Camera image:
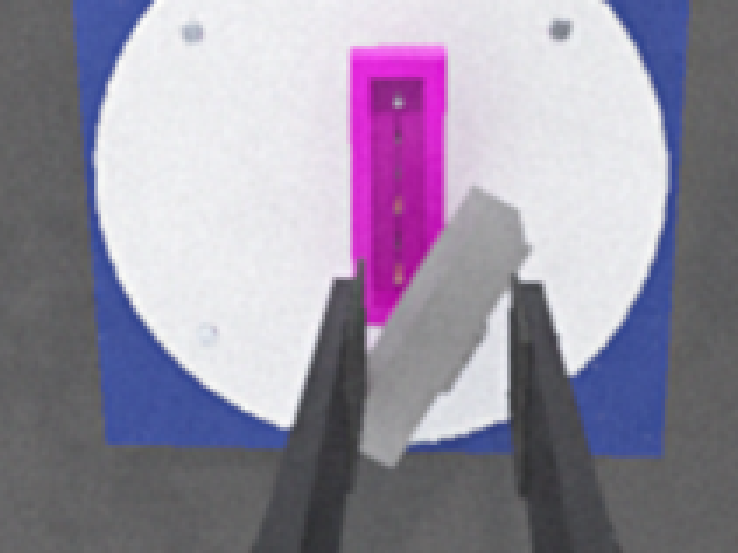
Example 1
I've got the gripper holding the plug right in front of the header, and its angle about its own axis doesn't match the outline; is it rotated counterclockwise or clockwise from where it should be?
It's rotated 30° clockwise from where it should be.
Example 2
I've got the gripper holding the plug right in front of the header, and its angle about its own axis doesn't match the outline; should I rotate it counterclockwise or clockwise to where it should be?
Rotate it 30° counterclockwise.
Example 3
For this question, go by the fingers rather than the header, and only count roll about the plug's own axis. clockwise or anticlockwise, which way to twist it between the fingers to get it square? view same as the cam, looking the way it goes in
anticlockwise
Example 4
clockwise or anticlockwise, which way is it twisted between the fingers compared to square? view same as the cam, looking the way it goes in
clockwise
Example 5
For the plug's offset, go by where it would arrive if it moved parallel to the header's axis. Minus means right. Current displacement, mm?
-6.1 mm
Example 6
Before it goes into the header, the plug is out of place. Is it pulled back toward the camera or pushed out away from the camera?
Pushed out
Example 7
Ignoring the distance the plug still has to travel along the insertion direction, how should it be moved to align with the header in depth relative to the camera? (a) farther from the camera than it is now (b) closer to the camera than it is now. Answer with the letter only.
b
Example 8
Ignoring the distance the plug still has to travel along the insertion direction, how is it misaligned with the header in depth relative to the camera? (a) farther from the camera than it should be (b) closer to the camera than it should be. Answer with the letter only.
a
